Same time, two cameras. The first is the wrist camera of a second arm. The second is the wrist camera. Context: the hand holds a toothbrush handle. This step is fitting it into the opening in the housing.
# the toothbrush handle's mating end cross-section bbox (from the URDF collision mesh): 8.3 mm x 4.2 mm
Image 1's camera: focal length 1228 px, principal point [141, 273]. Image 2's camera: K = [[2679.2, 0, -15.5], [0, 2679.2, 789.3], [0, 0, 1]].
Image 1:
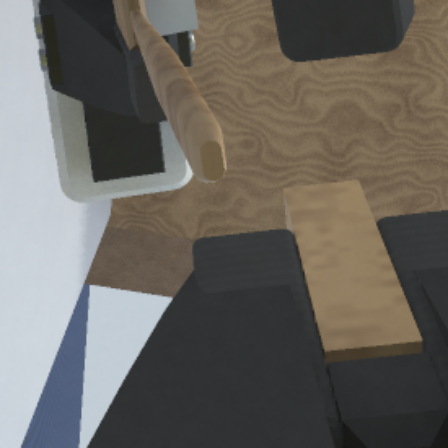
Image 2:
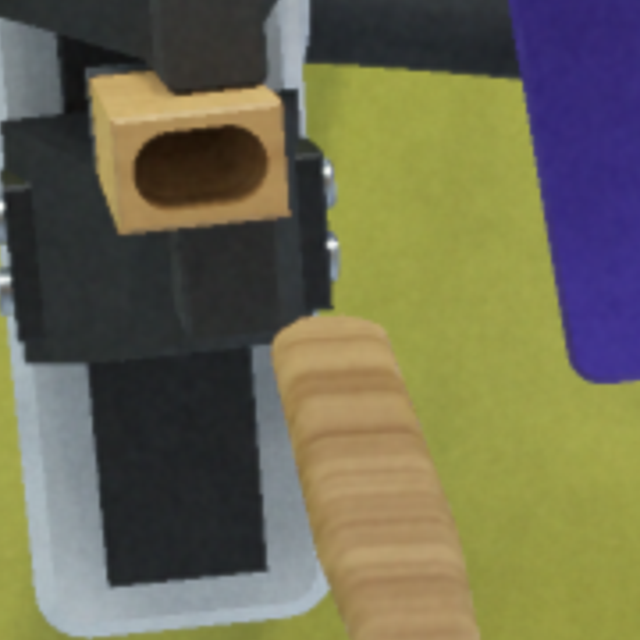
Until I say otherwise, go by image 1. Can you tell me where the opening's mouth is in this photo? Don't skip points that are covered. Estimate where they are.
[323, 232]
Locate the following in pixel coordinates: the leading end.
[212, 160]
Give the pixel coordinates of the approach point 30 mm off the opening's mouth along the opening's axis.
[295, 139]
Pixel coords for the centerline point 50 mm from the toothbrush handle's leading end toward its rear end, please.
[157, 59]
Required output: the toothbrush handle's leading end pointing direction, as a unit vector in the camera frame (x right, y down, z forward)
[0.11, 0.39, -0.91]
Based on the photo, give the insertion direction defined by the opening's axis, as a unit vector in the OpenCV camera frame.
[-0.01, 0.45, -0.89]
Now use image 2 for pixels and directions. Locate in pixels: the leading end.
[325, 333]
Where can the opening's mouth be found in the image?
[200, 168]
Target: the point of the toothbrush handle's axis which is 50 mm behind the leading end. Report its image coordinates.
[407, 610]
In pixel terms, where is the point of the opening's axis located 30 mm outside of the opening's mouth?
[238, 224]
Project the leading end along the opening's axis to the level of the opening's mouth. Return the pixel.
[313, 316]
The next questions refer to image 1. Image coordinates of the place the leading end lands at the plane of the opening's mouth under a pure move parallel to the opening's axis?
[215, 184]
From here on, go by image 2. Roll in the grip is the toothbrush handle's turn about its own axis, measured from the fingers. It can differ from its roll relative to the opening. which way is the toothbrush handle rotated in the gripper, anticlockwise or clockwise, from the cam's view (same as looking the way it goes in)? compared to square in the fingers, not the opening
clockwise
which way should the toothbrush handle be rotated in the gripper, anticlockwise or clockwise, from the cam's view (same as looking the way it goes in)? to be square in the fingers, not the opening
anticlockwise
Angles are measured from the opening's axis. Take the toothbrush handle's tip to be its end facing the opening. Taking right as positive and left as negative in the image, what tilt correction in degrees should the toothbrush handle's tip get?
-2°
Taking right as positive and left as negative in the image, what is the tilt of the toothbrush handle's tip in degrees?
2°
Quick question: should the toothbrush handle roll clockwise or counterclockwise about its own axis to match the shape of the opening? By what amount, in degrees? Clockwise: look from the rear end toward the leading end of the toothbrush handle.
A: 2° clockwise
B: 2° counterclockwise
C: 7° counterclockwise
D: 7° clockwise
B
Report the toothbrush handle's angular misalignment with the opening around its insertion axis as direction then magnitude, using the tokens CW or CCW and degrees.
CW 2
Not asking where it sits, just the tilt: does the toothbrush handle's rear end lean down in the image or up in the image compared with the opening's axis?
down
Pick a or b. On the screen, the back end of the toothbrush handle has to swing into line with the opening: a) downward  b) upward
b
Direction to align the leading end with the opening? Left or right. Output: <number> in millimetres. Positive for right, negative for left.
-8.6
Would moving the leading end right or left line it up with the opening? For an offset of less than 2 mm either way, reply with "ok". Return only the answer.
left
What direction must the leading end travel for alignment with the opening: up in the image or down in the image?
up
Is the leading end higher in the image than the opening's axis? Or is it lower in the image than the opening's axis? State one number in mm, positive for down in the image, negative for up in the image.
+10.7
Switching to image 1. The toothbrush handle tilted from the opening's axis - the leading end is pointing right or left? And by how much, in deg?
right, 7°
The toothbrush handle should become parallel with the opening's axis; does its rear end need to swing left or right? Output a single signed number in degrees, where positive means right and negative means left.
+7
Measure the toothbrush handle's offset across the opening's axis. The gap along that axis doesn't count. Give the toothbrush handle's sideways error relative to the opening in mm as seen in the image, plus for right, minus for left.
-10.6 mm
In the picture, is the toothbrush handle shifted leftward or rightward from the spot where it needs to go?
It's shifted leftward.
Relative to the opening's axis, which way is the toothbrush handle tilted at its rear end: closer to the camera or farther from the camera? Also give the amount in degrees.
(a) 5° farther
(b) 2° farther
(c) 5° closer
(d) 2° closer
b
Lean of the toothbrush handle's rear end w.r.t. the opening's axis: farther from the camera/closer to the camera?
farther
